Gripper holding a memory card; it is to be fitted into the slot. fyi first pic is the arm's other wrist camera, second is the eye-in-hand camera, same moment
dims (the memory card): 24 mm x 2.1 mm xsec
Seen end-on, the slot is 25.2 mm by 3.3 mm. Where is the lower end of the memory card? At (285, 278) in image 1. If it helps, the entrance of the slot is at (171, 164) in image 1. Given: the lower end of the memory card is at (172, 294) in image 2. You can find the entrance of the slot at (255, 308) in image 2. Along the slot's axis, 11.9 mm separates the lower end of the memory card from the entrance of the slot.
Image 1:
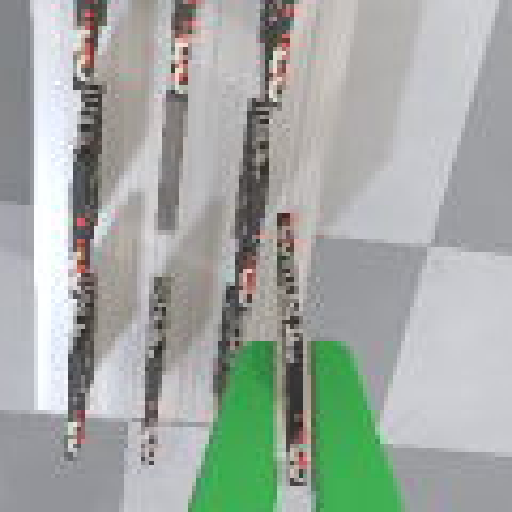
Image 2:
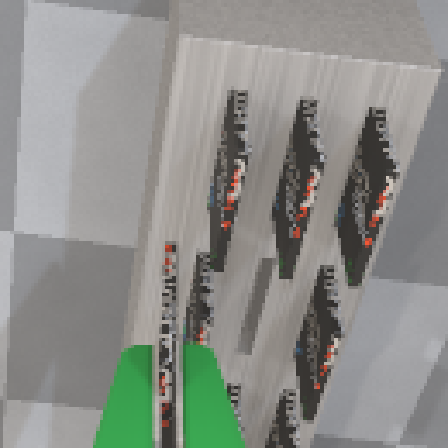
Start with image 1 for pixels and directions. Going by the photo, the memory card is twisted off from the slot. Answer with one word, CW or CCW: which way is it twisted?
CCW
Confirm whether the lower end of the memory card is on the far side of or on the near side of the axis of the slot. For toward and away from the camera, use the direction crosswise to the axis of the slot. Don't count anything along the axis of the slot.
Far side
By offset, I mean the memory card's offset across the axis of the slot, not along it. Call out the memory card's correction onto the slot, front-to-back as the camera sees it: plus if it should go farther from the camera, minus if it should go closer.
-12.0 mm
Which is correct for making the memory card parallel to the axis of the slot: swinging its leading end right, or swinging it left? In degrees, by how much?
Right, 1 degree
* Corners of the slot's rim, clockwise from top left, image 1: (166, 89), (188, 91), (175, 233), (155, 231)
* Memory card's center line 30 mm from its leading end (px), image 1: (295, 416)
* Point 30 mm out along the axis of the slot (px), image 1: (161, 289)
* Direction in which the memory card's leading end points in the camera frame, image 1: [-0.03, -0.71, 0.71]
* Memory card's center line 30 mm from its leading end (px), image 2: (166, 406)
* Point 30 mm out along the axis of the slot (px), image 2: (263, 411)
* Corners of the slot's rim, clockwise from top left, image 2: (259, 257), (276, 259), (250, 354), (235, 353)
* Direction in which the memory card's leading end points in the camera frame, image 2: [0.05, -0.71, 0.71]
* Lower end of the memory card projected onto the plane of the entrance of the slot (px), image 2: (172, 256)
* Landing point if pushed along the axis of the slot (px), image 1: (283, 231)
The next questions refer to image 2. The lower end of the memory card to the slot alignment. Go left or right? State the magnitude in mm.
Right, 16.1 mm
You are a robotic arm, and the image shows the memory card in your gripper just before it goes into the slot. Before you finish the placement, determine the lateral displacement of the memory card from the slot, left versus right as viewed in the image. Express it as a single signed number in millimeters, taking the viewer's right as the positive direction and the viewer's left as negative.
-16.1 mm
